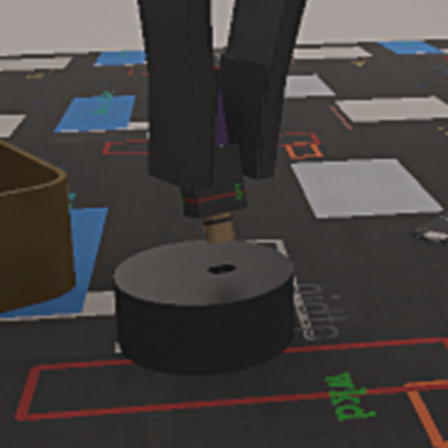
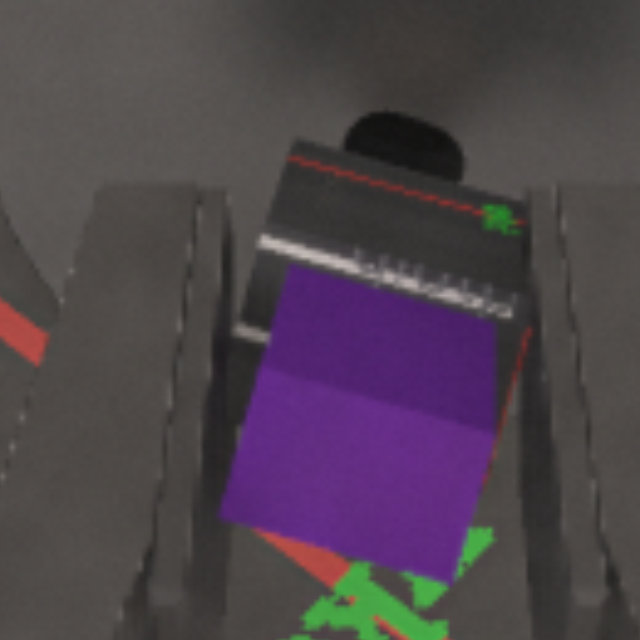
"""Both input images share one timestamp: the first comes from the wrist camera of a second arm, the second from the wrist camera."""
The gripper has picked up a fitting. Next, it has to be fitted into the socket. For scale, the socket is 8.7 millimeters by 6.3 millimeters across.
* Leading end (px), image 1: (220, 240)
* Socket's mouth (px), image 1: (221, 269)
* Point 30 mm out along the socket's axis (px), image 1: (217, 170)
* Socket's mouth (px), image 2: (402, 159)
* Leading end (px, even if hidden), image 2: (394, 219)
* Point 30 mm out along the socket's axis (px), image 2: (370, 395)
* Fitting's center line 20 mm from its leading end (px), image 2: (380, 316)
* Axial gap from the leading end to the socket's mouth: 8.8 mm
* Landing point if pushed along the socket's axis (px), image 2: (402, 158)
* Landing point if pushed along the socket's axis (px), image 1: (221, 269)
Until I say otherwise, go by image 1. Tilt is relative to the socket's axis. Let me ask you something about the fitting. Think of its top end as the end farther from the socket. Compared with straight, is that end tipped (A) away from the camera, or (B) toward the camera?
A
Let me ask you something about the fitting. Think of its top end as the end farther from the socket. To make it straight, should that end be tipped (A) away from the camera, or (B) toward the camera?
B
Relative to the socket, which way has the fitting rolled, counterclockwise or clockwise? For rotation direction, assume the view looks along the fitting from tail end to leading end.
Counterclockwise
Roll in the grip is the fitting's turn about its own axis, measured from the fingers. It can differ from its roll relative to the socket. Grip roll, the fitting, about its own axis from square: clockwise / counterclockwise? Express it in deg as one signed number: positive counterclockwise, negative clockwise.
-15
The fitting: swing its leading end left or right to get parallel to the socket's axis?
Left
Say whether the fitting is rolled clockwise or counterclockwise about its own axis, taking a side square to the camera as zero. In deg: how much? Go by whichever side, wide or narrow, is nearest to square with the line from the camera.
Hard to tell from this view: somewhere between 15° counterclockwise and 55° counterclockwise. I'd look again from closer, or from another side.
